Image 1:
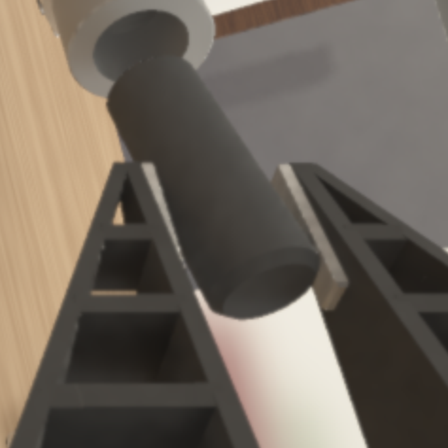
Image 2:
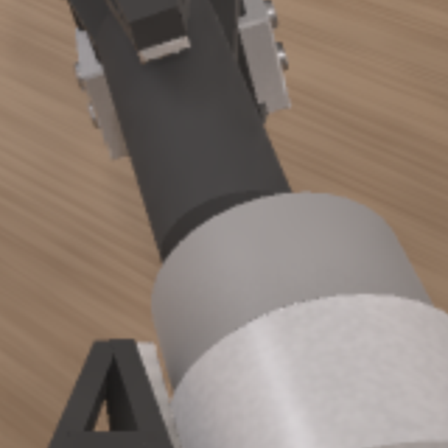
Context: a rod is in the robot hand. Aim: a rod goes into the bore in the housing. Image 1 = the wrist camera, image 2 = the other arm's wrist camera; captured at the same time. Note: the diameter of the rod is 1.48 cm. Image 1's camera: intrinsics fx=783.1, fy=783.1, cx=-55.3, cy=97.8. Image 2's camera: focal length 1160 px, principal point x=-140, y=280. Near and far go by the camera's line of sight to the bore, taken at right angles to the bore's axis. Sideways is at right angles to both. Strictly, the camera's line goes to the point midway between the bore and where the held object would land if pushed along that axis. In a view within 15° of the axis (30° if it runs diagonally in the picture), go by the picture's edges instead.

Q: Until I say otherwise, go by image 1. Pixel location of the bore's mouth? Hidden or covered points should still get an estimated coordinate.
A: x=140, y=48
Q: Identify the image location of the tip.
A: x=147, y=86
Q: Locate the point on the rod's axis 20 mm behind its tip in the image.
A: x=203, y=180
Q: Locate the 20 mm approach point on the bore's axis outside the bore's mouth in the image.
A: x=176, y=137
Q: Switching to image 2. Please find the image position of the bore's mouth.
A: x=273, y=287
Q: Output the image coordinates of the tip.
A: x=235, y=251
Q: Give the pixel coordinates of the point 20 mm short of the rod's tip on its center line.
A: x=188, y=124
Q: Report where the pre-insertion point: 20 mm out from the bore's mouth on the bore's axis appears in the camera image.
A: x=225, y=167
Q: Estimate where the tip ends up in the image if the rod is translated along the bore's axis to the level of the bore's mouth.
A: x=251, y=294
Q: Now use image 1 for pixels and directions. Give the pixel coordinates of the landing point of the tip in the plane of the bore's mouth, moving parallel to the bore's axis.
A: x=137, y=58
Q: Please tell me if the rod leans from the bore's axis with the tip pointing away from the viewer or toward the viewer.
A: Toward
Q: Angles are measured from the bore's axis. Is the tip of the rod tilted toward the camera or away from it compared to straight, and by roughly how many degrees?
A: Toward the camera, 3°
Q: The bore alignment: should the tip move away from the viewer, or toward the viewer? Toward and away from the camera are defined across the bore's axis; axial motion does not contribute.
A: Toward
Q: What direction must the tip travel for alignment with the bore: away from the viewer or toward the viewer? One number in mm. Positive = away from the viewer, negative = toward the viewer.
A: -2
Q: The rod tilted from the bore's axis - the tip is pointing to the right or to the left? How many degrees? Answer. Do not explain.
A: 7 degrees left
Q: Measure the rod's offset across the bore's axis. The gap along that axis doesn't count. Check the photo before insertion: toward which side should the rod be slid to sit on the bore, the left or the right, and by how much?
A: The right, 1 mm
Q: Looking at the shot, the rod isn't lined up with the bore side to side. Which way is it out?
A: Left
